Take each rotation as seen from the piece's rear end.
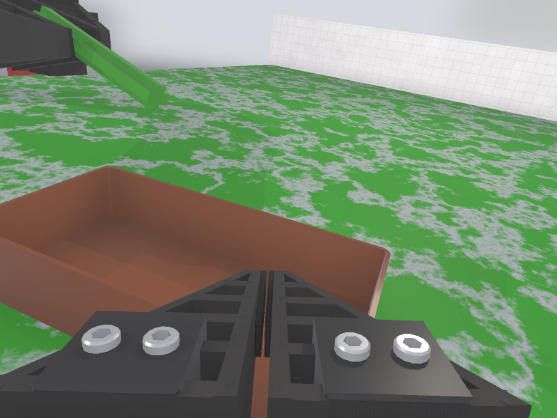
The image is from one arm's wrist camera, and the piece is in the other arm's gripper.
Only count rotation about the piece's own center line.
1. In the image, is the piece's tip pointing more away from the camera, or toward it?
toward

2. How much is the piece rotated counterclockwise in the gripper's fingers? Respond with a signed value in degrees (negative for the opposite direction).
13

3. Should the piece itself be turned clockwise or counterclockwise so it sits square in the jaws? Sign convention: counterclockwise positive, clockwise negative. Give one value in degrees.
-13
